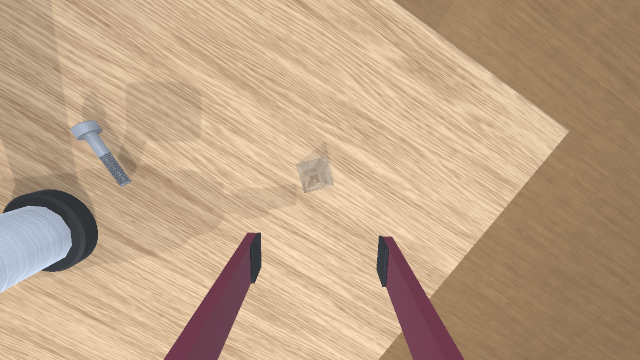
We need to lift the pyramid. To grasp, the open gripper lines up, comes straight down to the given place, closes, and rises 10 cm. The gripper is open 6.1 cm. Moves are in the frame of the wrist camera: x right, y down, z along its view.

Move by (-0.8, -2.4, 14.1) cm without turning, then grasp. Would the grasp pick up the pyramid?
No.

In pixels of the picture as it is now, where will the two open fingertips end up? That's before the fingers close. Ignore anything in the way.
(282, 191) and (341, 193)
